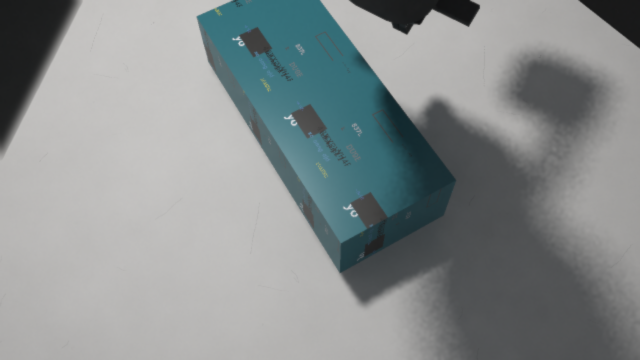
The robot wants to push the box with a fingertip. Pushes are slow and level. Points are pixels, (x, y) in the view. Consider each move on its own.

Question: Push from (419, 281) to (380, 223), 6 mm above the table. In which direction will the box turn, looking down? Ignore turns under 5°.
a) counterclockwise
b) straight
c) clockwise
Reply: b

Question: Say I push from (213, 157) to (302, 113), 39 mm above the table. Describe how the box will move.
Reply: It slides along with almost no turn.

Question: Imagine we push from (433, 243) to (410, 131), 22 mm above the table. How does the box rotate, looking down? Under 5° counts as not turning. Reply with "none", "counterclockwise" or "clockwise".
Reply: counterclockwise
